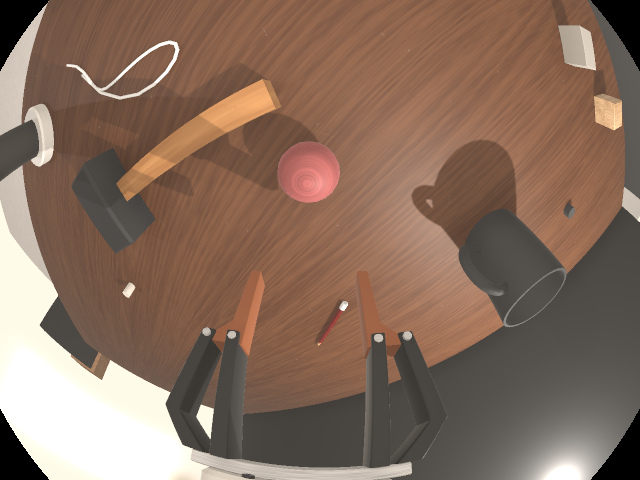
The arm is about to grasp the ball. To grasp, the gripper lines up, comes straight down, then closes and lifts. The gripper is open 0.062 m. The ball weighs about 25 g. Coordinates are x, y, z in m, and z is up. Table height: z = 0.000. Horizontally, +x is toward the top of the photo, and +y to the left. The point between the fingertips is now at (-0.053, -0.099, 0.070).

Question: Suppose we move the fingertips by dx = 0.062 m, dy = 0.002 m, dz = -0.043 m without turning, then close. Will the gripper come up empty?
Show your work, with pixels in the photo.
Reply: Open fingertips: (261, 167) and (354, 165)
Their height above the table: 0.026 m
Way in: clear.
The fingers overlap it by 0.017 m from their tips.
Width at the pads: 0.041 m
Once gripped, the pads press on it about 10° from head-on.
Weight: about 25 g
Center of mass: (308, 172), 0.007 m horizontally from the middle of where it's gripped
The pads can hold that.
Answer: No

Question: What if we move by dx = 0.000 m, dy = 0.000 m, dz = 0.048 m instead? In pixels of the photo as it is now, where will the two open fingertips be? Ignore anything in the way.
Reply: (247, 341) and (364, 344)

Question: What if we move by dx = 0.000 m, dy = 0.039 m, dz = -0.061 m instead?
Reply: (235, 228) and (302, 227)

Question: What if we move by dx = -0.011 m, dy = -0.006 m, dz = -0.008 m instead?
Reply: (275, 281) and (361, 281)

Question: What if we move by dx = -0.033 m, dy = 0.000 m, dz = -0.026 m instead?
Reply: (275, 283) and (348, 283)
